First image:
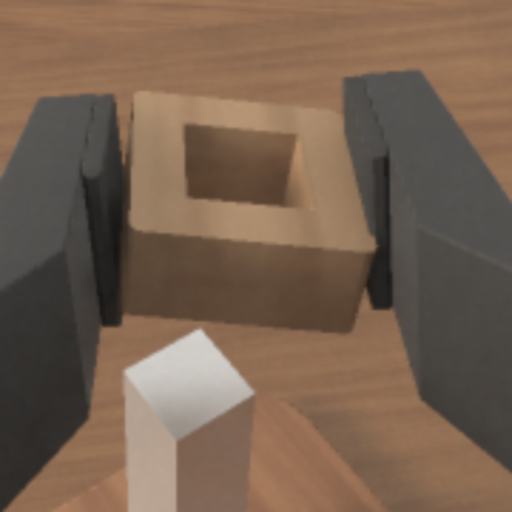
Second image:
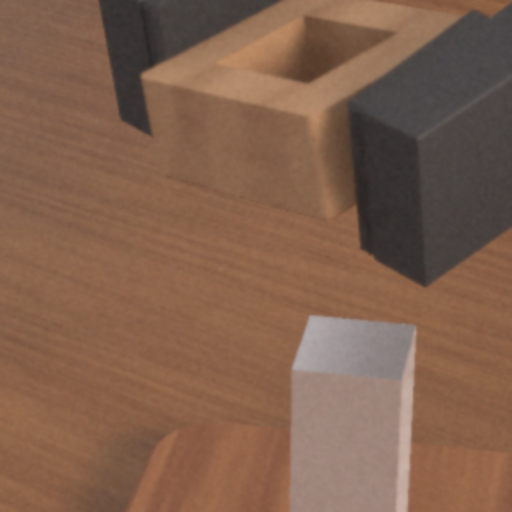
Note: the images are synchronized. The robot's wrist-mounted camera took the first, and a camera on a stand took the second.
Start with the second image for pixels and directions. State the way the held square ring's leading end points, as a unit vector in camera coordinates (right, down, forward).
[0.22, 0.85, 0.48]

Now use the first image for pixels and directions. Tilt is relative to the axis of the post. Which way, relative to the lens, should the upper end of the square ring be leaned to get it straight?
Toward the lens

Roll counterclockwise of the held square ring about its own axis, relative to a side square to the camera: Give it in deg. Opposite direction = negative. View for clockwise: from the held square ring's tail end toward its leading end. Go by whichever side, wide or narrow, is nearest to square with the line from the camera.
+11.2

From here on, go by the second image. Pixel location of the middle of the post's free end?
(354, 347)

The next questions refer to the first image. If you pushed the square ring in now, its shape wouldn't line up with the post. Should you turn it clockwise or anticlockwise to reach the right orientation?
Turn it anticlockwise.

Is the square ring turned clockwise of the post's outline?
Yes.

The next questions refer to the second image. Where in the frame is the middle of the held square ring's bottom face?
(321, 149)

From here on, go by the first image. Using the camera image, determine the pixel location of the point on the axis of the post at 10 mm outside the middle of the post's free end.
(189, 319)

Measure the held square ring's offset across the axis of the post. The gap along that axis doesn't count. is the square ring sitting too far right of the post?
yes

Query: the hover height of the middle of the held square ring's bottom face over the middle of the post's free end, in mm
20

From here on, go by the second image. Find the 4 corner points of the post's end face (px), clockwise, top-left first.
(310, 315), (416, 325), (402, 380), (291, 369)

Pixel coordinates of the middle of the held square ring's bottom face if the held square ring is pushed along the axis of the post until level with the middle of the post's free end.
(317, 336)

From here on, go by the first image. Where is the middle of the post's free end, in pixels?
(188, 382)

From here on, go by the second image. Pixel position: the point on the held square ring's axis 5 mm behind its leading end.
(313, 98)

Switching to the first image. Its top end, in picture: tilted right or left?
right

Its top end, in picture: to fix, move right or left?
left

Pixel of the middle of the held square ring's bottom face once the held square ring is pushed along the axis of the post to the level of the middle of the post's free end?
(223, 373)

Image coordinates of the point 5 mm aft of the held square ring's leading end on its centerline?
(237, 205)

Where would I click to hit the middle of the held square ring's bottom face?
(229, 245)

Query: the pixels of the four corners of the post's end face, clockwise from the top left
(123, 371), (200, 328), (255, 393), (176, 441)

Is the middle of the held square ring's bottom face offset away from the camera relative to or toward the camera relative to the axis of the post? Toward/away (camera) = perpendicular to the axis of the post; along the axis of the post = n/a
away

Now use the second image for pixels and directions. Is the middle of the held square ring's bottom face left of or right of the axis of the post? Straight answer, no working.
left

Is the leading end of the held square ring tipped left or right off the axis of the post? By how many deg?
9.1° right

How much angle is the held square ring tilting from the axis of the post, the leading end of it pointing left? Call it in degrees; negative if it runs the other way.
-9.1
